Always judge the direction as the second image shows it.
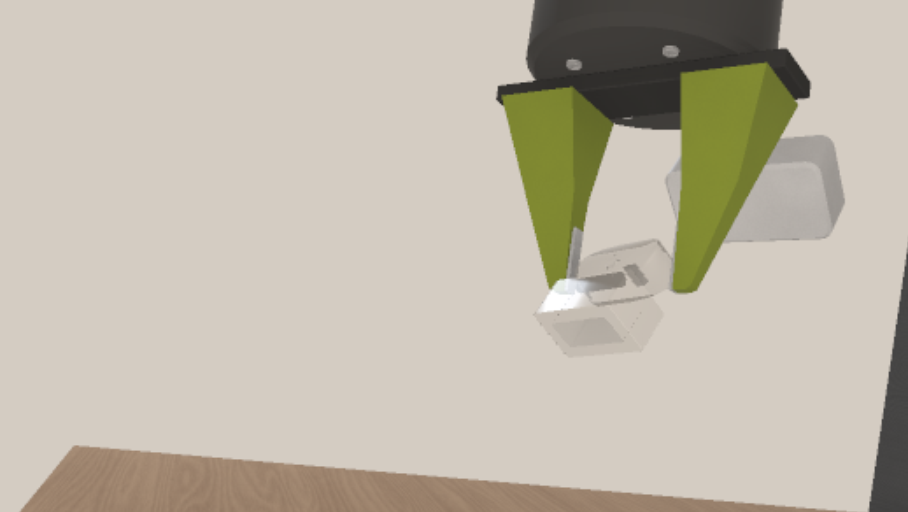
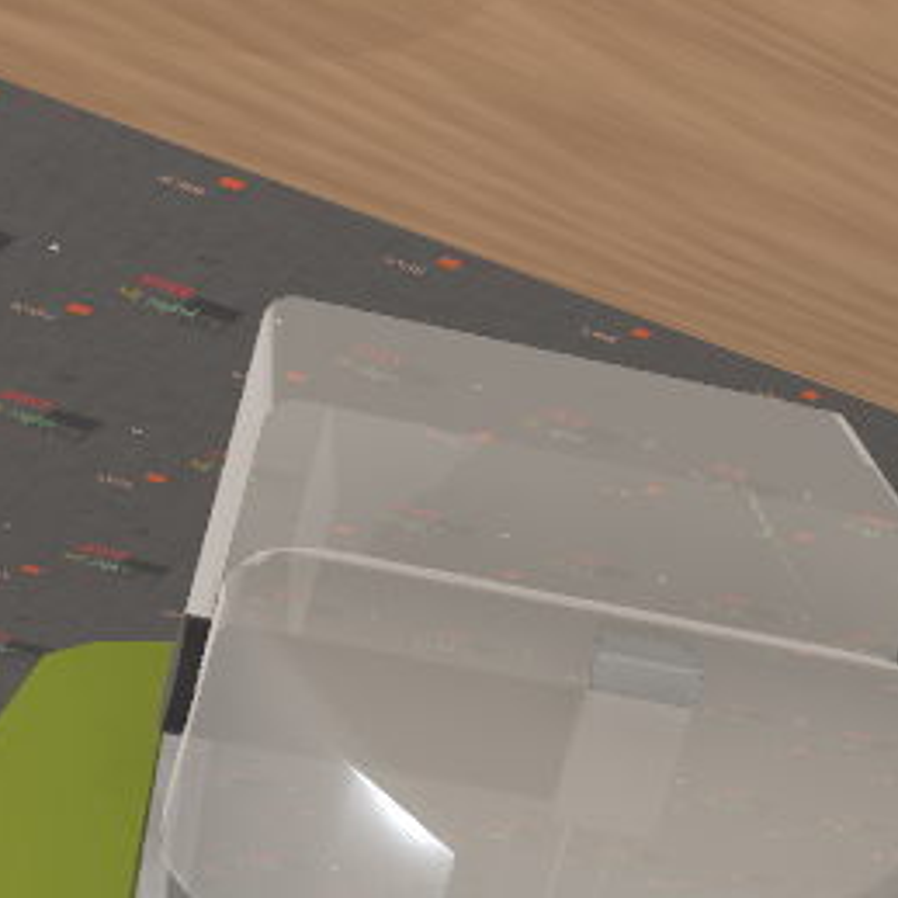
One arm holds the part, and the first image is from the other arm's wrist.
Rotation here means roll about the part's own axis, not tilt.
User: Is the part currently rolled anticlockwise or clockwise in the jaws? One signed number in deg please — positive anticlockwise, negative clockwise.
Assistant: -15.4
